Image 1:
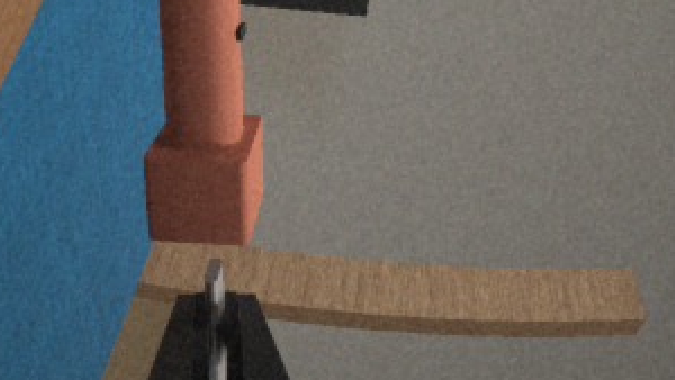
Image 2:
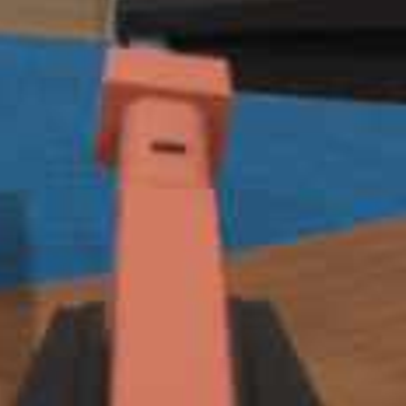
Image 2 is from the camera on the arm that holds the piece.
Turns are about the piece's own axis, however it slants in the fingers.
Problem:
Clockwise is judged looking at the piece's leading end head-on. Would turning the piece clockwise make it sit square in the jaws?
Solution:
Yes
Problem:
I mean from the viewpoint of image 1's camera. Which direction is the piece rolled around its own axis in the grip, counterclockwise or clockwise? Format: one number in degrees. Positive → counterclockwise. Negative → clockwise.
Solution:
-10
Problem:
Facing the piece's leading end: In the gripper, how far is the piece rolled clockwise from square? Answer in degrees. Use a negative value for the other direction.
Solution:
-10
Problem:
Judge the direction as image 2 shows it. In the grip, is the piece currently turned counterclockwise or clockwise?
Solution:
Clockwise
